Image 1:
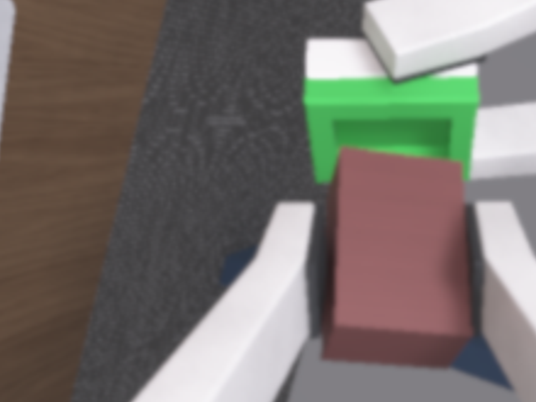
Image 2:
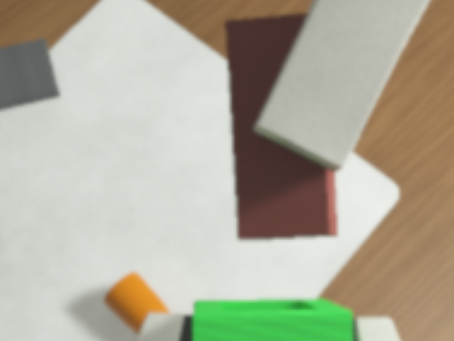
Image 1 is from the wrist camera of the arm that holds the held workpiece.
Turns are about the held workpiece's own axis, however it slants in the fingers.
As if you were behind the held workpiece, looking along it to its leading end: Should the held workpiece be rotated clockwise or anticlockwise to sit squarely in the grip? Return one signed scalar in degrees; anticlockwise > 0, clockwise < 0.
13

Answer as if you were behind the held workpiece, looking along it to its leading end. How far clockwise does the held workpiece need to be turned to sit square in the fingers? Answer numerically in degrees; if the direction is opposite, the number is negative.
-13
